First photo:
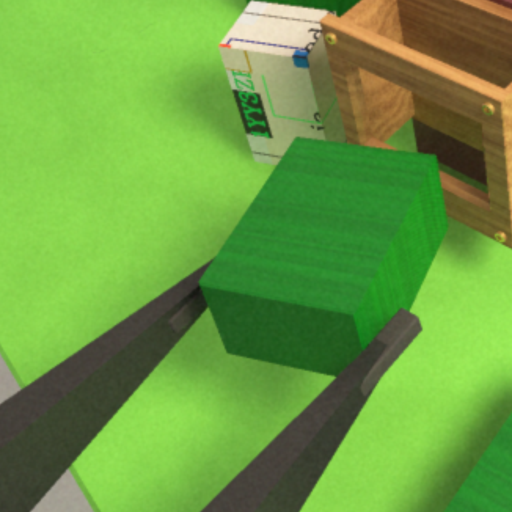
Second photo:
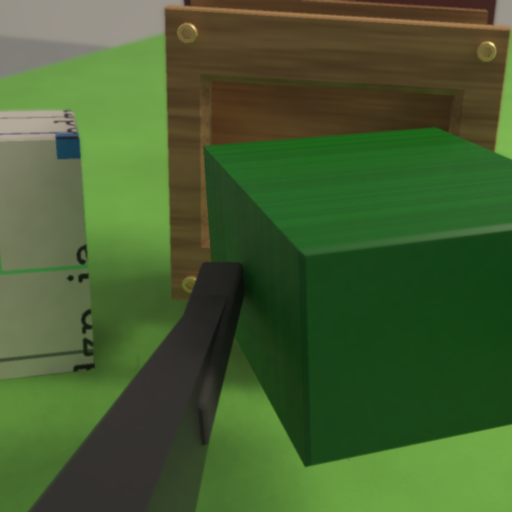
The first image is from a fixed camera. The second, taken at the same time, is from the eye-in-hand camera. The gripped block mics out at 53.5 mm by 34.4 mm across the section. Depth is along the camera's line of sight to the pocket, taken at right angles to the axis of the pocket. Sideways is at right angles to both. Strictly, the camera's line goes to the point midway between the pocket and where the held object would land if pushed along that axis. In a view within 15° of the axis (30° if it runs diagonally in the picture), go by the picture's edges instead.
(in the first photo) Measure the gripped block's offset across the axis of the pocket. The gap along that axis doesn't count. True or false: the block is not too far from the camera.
False
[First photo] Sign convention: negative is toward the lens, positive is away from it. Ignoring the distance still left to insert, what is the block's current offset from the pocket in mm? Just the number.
1.5
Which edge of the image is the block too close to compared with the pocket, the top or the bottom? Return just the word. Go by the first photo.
bottom
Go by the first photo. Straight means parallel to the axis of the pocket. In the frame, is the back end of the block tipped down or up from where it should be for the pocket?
down
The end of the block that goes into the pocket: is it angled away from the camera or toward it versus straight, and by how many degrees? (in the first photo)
Away from the camera, 15°
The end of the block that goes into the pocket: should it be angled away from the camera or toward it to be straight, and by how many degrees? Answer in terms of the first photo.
Toward the camera, 15°
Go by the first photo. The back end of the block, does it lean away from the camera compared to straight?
No
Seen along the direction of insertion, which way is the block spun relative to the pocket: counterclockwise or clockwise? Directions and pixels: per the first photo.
It's spun counterclockwise.
